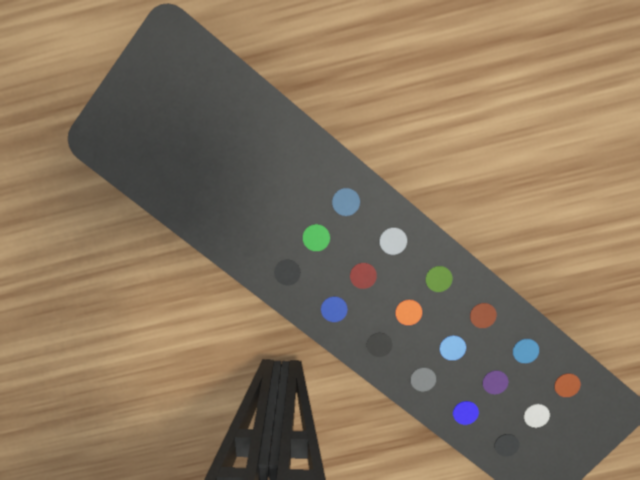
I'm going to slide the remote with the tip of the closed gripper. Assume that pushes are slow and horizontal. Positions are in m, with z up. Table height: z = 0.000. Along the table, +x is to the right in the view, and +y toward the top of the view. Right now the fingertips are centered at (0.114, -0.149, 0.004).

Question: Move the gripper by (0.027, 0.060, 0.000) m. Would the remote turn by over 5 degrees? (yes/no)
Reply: yes
